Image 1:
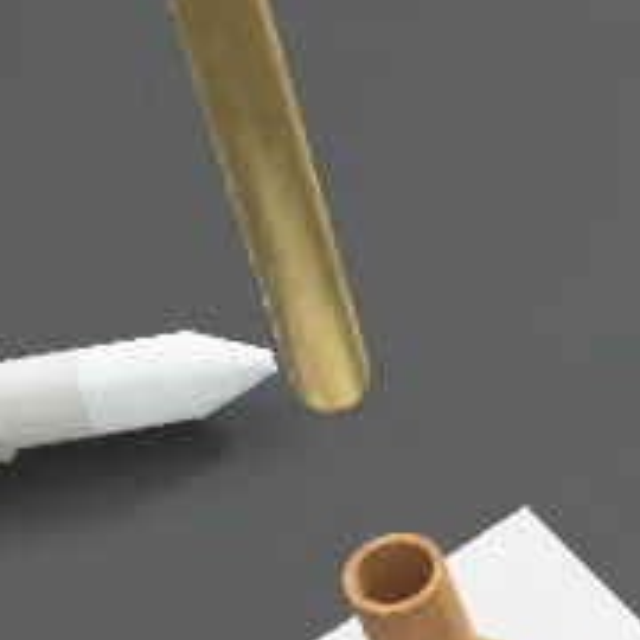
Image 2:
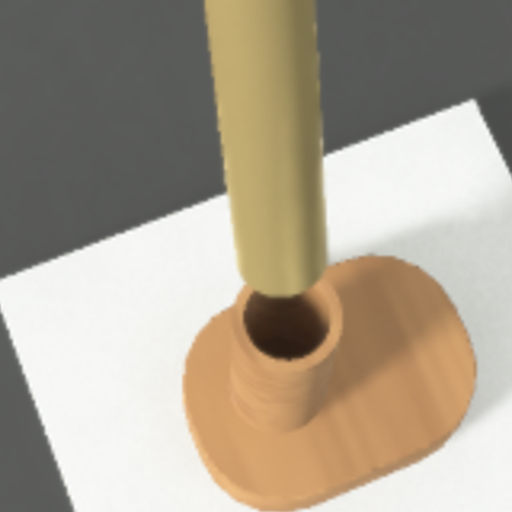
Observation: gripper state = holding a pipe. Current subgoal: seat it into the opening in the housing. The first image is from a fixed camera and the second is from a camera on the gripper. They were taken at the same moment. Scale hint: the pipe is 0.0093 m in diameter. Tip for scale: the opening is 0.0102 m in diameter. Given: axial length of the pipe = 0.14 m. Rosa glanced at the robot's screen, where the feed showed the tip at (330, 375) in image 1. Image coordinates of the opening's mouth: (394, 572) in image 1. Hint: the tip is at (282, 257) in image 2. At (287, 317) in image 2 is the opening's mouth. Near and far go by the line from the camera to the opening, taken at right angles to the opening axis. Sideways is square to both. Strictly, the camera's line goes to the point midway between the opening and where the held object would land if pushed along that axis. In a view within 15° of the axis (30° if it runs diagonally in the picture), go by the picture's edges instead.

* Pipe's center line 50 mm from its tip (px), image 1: (267, 166)
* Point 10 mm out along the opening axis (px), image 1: (372, 521)
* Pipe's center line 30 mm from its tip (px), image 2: (264, 60)
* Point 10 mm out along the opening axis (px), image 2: (290, 292)
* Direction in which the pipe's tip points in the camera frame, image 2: [0.04, 0.66, 0.75]
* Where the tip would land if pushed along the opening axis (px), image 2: (271, 345)
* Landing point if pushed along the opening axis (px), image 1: (403, 549)
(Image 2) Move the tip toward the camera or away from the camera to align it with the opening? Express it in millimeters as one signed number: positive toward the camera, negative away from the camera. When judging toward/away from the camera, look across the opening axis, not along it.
-3.5
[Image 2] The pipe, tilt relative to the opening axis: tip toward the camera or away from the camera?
Toward
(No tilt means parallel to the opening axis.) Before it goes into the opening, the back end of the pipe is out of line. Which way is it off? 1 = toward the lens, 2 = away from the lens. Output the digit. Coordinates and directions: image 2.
2
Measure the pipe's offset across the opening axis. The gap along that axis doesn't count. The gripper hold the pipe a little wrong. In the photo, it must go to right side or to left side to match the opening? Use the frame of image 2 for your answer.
Right side
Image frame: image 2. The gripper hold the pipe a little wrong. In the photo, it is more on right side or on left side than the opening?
Left side
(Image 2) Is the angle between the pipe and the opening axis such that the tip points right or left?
Right
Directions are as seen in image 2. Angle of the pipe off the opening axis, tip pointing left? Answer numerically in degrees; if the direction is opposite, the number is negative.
-7
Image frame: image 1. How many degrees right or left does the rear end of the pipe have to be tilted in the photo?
3° left.
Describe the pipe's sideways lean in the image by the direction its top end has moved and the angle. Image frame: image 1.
Right, 3°
